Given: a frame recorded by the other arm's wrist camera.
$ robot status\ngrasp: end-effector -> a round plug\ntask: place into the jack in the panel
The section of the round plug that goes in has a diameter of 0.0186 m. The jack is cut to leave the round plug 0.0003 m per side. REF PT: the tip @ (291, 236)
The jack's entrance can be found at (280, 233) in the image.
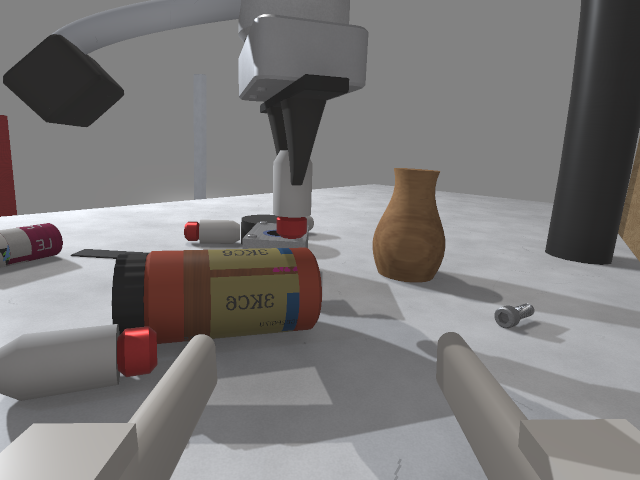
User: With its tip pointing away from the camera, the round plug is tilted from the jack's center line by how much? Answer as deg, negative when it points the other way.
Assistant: 0
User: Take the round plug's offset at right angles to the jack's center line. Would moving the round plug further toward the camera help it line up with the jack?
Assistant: No
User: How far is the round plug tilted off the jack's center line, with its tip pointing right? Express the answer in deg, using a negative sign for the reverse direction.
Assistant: 2
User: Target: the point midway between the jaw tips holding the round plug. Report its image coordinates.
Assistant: (291, 182)
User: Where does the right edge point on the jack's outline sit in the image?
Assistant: (293, 233)
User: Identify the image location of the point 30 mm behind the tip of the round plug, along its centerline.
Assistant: (292, 187)
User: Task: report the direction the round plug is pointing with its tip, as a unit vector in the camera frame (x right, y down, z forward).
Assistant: [-0.04, 0.98, 0.22]
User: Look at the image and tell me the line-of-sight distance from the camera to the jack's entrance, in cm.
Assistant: 28.4 cm
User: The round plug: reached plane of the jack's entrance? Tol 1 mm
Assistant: No
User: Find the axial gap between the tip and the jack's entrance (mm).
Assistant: 7.9 mm
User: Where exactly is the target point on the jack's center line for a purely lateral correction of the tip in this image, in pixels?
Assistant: (280, 222)
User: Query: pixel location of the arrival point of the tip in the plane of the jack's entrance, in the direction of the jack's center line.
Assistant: (290, 248)
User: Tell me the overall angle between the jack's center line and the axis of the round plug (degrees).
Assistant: 2°
